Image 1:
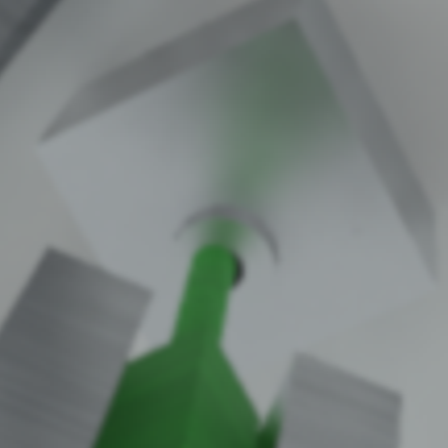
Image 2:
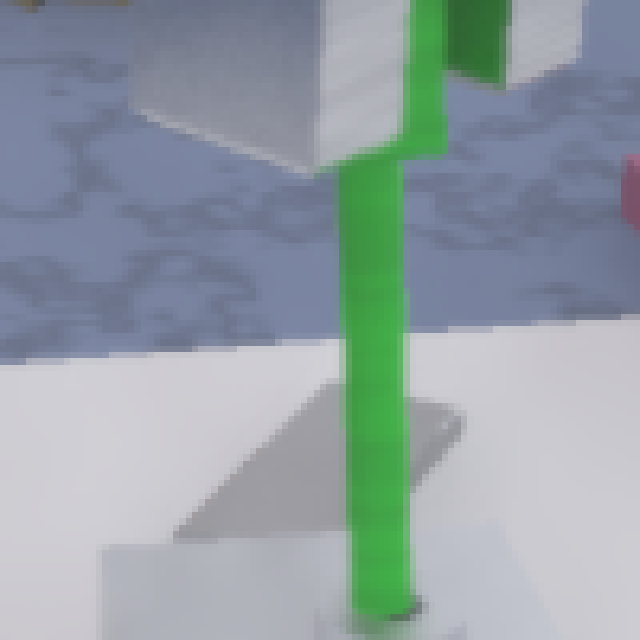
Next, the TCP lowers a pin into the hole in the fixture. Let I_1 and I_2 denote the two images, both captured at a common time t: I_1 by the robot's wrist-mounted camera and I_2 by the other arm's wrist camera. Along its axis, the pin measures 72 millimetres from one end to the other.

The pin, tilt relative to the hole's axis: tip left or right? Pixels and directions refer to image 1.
Left
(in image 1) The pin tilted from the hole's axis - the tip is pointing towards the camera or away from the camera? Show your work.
If it were straight, the pin would be seen about 23° from end-on
It's seen about 18° from end-on
Its back end leans 23 - 18 = 5° towards the camera, so its tip points away from the camera
=> Away
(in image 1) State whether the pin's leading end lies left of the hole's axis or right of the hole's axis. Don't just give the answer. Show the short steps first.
Tip at (212, 265), hole at (221, 269)
Gap along the axis ≈ 0.4 mm
Pushed straight in, it lands at (212, 263)
Its miss has a component of 9.5 px left
Scale that way ≈ 8.2 px/mm
Offset = 9.5 / 8.2 = 1.2 mm
=> Left
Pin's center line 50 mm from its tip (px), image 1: (179, 424)
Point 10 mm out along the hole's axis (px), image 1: (211, 301)
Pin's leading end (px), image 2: (381, 603)
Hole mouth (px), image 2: (392, 603)
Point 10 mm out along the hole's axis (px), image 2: (396, 502)
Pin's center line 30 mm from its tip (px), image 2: (371, 278)
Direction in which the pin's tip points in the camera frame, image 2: [0.07, 0.95, 0.31]
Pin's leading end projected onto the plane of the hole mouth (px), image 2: (380, 607)
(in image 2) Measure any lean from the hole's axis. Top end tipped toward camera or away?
away
